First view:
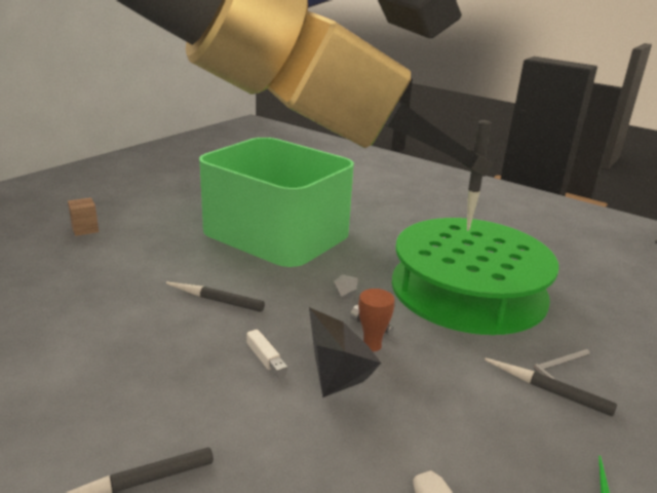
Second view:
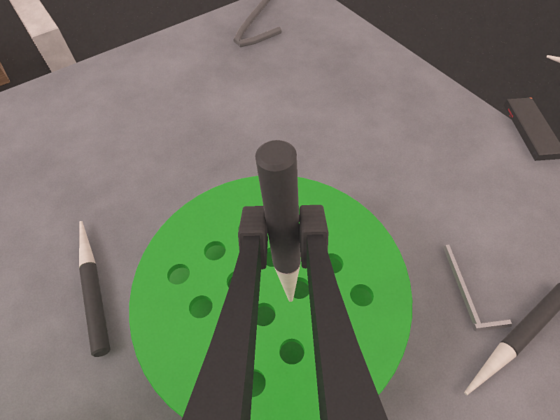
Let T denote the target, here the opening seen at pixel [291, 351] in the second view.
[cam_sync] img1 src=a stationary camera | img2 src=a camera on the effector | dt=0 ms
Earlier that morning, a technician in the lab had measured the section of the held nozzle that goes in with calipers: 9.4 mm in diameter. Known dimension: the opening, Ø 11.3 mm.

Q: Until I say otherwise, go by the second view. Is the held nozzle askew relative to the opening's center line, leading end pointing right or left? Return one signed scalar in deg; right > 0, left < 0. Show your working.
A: Leading end at (290, 299)
50 mm back along its center line: (284, 239)
If it were straight, that would be at (290, 240)
The difference has a component of 6.2 px left
At about 3.22 px/mm, that's 6.2 / 3.22 = 1.9 mm
Its tail end leans asin(1.9 / 50) = 2° that way, so its leading end points right
Answer: 2
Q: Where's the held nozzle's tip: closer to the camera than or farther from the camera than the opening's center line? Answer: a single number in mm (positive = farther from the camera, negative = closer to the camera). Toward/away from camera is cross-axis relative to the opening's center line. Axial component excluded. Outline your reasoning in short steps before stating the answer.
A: The second view: leading end at (290, 299), opening at (291, 351)
The first view: leading end at (467, 230), opening at (448, 260)
Let g be the gap along the axis, d the offset away from the second view's camera, and s the offset to the right in the second view
s ≈ -0.6 mm
In the second view it looks 20.1 mm out along the axis: 0.25 g + 0.97 d + 0.01 s = 20.1
In the first view it looks 27.2 mm out along the axis: 0.89 g + 0.25 d - 0.39 s = 27.2
Solving: g = 26.4 mm, d = 13.9 mm
Answer: 13.9
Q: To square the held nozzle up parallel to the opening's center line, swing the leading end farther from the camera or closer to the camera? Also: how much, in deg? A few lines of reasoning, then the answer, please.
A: Leading end at (290, 299)
50 mm back along its center line: (284, 239)
If it were straight, that would be at (290, 240)
The difference has a component of 0.6 px farther from the camera
At about 2.81 px/mm, that's 0.6 / 2.81 = 0.2 mm
Its tail end leans asin(0.2 / 50) = 0° that way
Answer: 0°
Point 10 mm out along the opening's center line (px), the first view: (450, 250)
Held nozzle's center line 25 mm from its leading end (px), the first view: (472, 201)
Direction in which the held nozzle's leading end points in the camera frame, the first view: [-0.04, 0.90, 0.42]
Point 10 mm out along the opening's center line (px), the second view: (291, 345)
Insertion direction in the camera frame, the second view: [0.02, 0.56, 0.83]
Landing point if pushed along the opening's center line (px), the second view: (290, 320)
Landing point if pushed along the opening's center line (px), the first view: (462, 258)
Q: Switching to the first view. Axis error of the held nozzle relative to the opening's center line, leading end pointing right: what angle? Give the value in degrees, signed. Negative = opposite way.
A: 1
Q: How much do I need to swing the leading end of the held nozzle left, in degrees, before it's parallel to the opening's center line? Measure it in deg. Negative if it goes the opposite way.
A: 1
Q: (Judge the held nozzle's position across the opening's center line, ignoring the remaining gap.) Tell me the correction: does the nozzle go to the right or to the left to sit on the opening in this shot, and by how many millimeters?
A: To the left, 11.5 millimeters
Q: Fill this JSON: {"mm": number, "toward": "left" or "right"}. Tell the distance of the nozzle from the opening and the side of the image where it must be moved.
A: {"mm": 11.5, "toward": "left"}
